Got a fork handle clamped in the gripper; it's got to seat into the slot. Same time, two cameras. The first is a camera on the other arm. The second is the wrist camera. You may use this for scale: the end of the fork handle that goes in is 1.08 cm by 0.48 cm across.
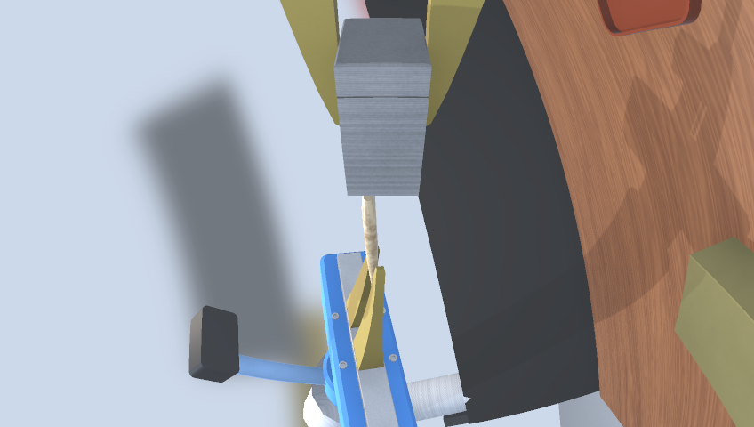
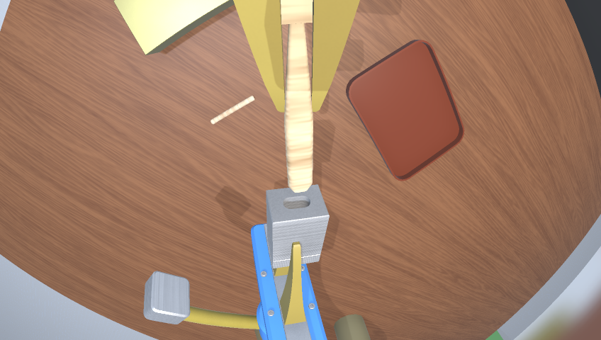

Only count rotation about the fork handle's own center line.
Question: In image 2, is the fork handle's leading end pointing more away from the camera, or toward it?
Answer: away
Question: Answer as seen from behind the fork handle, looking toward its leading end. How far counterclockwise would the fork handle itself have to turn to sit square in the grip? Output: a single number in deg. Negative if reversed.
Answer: -12
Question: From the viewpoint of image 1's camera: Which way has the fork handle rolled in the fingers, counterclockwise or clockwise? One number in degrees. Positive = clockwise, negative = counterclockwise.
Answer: 12
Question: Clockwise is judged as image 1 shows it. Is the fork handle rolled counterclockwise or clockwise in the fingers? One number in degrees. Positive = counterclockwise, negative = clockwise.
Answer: -12
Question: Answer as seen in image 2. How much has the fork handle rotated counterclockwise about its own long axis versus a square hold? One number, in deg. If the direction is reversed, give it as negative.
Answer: 12
